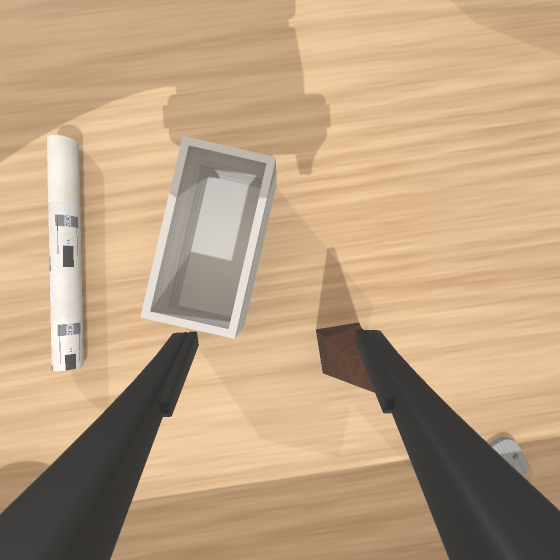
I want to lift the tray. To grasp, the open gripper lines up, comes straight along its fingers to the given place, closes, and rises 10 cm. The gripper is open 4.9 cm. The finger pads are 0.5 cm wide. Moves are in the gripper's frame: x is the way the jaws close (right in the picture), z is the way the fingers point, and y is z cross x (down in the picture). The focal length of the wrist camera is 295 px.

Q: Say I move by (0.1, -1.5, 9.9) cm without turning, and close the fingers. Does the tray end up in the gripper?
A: Yes

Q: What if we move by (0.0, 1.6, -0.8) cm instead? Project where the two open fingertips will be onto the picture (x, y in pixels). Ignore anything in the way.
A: (198, 397) and (356, 395)

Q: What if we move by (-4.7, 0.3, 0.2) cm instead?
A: (52, 343) and (206, 341)

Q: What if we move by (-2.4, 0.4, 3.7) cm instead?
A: (164, 295) and (278, 294)

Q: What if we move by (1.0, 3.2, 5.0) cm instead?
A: (247, 331) and (343, 329)

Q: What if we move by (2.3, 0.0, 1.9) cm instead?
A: (271, 306) and (402, 304)

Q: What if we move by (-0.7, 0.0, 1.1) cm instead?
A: (185, 319) and (327, 317)

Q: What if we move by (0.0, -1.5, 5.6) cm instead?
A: (222, 239) and (328, 238)

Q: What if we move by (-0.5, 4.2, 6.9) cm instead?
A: (226, 327) and (309, 326)
